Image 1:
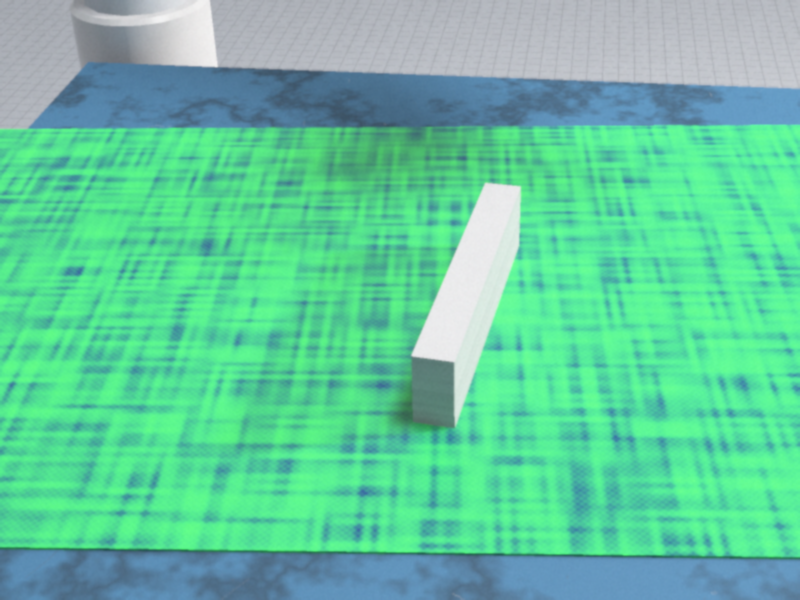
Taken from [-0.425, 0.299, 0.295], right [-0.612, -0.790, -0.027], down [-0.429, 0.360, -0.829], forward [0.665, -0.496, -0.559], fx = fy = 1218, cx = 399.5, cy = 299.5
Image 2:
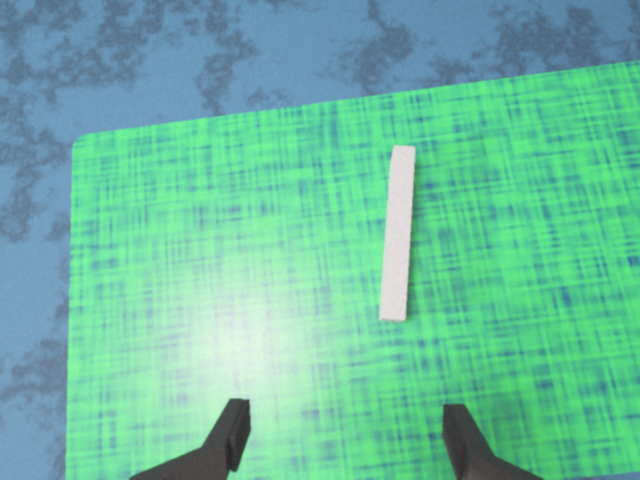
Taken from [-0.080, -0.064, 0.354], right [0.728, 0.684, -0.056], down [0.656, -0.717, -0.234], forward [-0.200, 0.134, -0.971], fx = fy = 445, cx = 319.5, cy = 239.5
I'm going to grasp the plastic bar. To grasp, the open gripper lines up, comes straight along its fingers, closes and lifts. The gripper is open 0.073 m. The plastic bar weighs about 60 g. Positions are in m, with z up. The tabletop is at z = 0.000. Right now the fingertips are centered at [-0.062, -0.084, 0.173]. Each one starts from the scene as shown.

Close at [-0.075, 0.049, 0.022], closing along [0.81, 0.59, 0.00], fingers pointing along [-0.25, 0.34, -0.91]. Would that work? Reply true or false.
false

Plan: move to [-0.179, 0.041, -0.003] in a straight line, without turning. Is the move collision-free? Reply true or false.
false

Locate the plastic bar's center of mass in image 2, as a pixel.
[397, 233]
